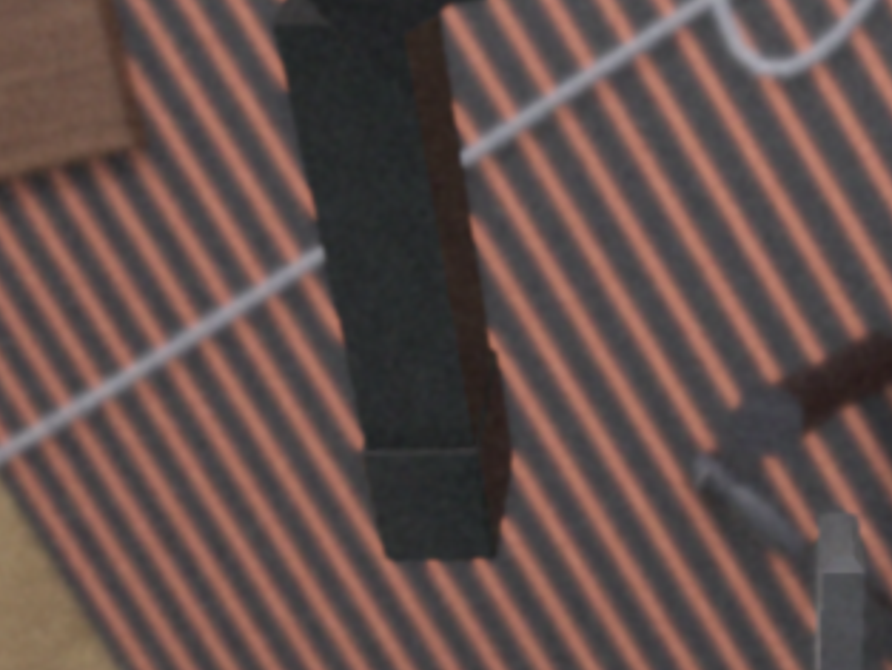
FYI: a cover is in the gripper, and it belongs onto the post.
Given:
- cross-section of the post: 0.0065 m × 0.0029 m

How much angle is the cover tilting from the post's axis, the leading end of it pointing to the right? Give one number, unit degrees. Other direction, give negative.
2

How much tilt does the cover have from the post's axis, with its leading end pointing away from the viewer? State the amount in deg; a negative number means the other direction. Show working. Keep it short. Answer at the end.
If it were straight, the cover would be seen about 55° from end-on
It's seen about 50° from end-on
Its back end leans 55 - 50 = 5° toward the viewer, so its leading end points away from the viewer
=> 5
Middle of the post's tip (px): [841, 534]
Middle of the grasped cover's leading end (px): [451, 508]
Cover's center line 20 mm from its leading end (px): [402, 247]
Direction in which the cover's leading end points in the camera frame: [0.02, 0.74, 0.67]
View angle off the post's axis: 53 degrees
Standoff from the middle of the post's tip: 3.4 mm
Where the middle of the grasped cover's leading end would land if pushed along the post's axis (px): [457, 549]
